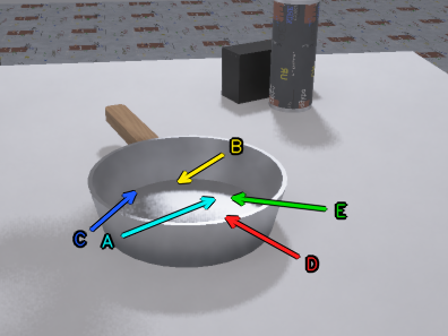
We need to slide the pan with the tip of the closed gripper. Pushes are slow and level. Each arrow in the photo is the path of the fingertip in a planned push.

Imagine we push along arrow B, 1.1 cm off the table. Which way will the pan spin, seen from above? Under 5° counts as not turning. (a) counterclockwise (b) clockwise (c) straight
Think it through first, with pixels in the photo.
The push goes from [222, 155] to [179, 181].
In the photo, it goes mostly left.
The center of mass is at [184, 201].
The push's line passes above the center of mass.
Pushing left, above the center of mass, turns it counterclockwise.
Answer: a
